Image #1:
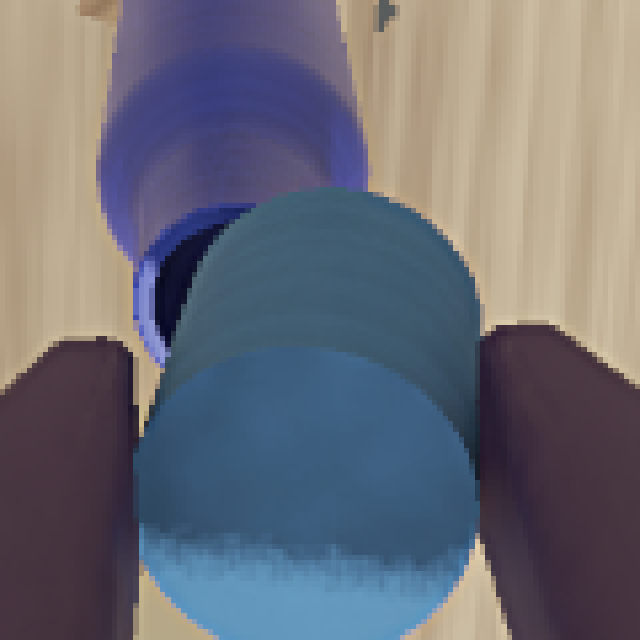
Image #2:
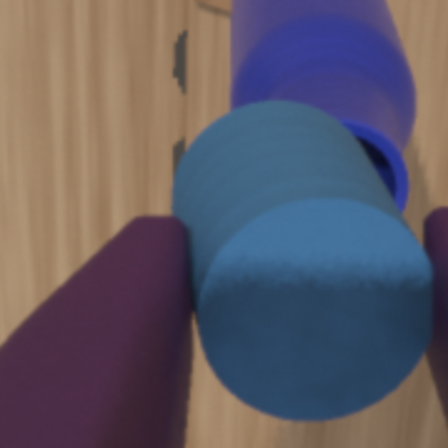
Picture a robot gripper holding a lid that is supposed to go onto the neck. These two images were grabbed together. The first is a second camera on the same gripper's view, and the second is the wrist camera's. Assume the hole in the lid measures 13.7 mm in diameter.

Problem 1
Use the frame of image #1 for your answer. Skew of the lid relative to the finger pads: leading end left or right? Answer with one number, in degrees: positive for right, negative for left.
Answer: 7

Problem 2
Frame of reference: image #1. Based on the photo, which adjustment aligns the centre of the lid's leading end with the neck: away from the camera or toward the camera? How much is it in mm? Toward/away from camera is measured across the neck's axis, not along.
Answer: Toward, 0.8 mm

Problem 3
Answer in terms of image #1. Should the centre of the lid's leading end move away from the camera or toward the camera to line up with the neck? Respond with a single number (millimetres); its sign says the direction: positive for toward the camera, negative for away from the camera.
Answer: 0.8

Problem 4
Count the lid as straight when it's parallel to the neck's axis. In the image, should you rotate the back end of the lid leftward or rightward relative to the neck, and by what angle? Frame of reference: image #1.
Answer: Rightward, 7°

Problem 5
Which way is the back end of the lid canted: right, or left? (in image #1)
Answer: It's canted left.

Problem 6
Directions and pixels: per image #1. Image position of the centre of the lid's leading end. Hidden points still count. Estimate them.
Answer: [334, 325]

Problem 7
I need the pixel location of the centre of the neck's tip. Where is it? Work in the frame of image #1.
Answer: [237, 303]

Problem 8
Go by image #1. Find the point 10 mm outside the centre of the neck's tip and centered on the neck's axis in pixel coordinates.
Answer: [239, 368]

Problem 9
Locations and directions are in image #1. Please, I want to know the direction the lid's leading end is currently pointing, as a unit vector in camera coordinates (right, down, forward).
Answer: [0.07, -0.42, 0.90]

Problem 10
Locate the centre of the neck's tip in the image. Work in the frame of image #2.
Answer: [337, 189]

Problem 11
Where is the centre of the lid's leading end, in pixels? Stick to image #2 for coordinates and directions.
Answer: [272, 198]

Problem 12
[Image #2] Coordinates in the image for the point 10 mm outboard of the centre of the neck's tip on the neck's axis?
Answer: [344, 232]

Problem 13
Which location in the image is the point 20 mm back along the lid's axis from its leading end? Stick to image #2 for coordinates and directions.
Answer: [310, 292]

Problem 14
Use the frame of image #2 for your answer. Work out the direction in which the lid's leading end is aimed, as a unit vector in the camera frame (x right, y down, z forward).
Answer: [-0.16, -0.39, 0.91]

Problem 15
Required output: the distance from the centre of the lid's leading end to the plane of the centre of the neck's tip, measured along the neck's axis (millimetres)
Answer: 2.9 mm

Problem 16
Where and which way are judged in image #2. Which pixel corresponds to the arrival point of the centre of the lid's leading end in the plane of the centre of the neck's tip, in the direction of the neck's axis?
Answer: [272, 186]

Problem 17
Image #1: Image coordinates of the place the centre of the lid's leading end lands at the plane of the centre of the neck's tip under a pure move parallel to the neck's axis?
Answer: [332, 307]

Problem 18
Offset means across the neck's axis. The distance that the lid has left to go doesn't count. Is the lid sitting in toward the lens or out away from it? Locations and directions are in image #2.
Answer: in

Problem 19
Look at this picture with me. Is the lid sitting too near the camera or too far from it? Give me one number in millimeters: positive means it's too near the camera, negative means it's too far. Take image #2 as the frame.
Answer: +0.9 mm
